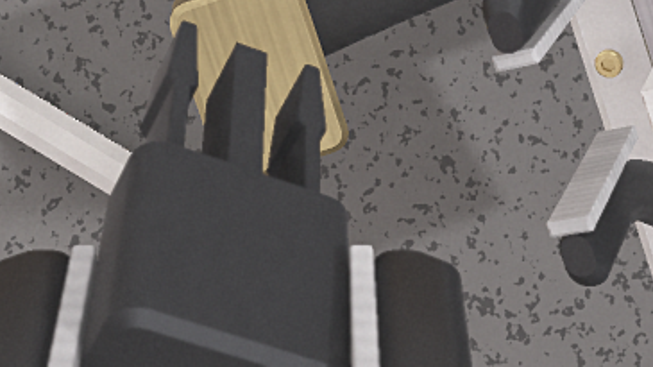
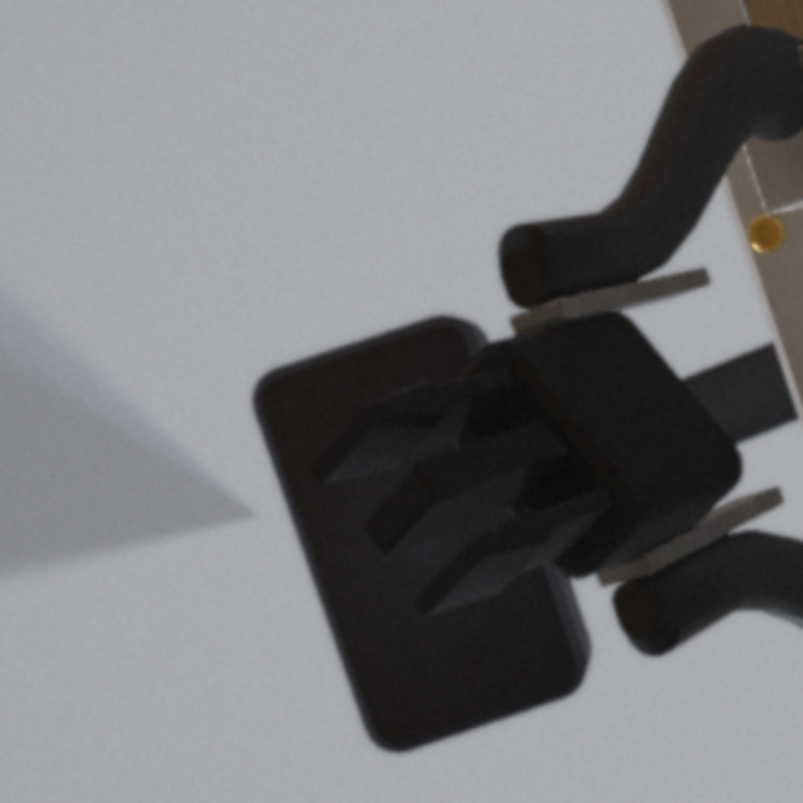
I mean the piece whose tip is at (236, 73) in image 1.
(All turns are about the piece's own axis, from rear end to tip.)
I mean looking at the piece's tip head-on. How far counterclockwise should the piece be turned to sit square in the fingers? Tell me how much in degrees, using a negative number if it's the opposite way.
-24
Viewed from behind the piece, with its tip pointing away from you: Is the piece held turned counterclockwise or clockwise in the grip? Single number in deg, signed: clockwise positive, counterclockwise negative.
24
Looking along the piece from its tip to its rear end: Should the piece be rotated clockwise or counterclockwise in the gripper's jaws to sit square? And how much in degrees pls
24° clockwise
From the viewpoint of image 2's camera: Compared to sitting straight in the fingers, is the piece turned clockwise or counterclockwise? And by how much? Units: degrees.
24° counterclockwise
